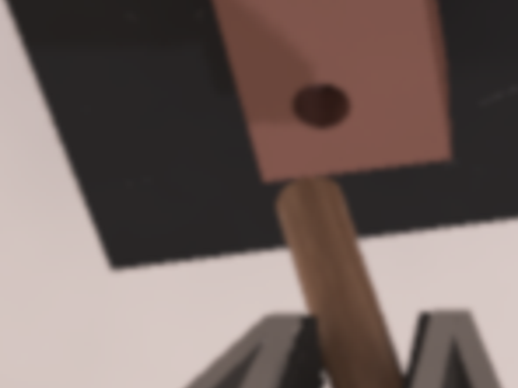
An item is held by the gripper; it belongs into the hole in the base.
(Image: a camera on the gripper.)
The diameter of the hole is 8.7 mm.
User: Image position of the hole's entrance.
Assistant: (321, 106)
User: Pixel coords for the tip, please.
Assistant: (309, 201)
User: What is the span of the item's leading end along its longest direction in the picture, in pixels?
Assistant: 65 px
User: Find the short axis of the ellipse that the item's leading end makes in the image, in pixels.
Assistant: 48 px
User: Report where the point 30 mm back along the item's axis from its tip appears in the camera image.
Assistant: (361, 362)
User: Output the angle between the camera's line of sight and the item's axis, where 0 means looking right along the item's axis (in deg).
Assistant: 40.9°
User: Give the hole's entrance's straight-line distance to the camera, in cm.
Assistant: 20.2 cm
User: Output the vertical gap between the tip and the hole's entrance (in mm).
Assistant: 24 mm
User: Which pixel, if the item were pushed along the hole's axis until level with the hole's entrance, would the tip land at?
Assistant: (318, 90)
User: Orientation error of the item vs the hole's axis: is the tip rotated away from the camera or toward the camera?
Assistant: away
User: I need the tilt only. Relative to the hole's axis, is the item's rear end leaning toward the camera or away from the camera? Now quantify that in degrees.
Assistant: toward, 3.1°
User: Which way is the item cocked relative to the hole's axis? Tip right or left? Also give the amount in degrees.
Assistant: left, 14.2°
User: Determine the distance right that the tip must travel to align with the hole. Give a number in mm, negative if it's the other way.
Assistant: 1
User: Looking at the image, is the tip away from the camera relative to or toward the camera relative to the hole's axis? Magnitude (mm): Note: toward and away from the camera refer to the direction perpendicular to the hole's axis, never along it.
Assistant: toward, 3 mm
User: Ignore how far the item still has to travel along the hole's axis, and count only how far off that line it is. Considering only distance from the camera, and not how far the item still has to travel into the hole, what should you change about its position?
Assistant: Move it farther from the camera
